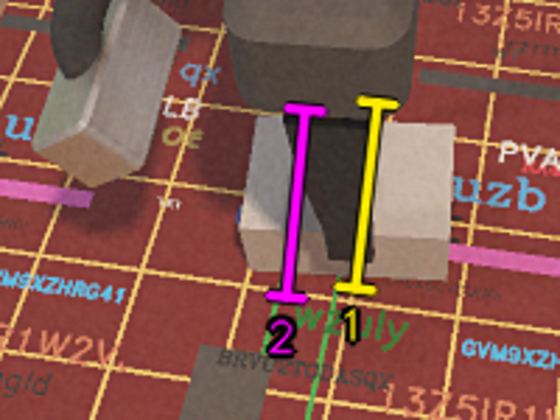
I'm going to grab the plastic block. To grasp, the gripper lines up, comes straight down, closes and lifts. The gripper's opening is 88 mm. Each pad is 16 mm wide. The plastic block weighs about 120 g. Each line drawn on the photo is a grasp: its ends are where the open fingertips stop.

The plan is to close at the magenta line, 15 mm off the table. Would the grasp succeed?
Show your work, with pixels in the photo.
Open fingertips: (286, 297) and (305, 110)
Way in: clear.
The fingers overlap it by 17 mm from their tips.
Width at the pads: 52 mm
Once gripped, the pads press on it head-on.
Weight: about 120 g
Center of mass: (352, 198), 22 mm horizontally from the middle of where it's gripped
The pads can hold that.
Answer: Yes
